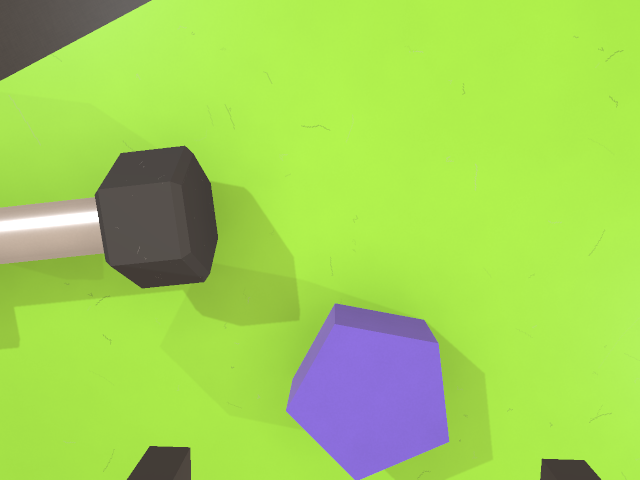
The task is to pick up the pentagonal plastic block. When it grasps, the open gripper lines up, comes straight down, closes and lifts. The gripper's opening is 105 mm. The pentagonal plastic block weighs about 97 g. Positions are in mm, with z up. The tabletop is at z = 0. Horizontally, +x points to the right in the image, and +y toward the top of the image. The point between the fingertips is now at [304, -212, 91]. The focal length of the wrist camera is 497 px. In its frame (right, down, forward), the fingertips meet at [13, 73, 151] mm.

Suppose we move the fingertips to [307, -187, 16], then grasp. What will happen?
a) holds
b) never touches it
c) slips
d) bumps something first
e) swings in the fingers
a

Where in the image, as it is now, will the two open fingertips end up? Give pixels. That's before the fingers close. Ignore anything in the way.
[244, 325] and [480, 331]
